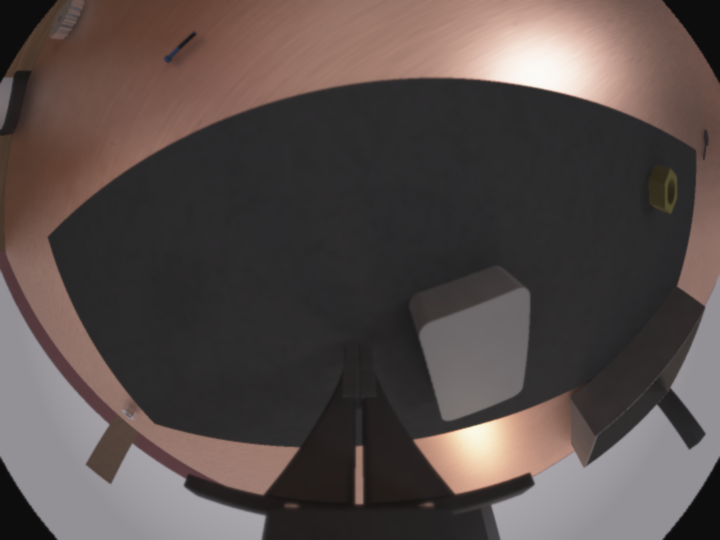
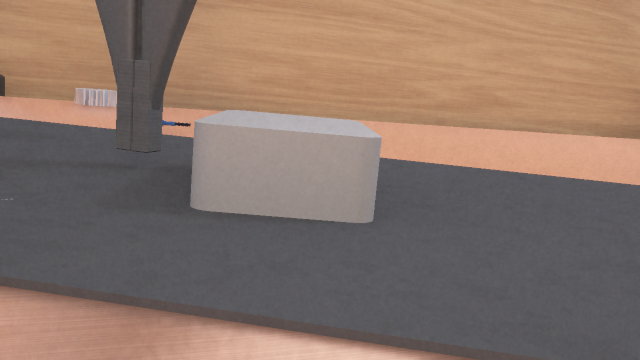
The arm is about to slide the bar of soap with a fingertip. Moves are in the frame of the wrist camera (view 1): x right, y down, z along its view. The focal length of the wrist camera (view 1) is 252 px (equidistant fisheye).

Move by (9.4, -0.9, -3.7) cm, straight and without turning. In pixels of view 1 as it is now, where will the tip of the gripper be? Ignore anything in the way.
(556, 340)

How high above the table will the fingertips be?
3.8 cm

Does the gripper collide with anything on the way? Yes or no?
Yes

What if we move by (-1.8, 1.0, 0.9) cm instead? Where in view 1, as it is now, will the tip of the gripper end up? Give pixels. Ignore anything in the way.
(327, 361)
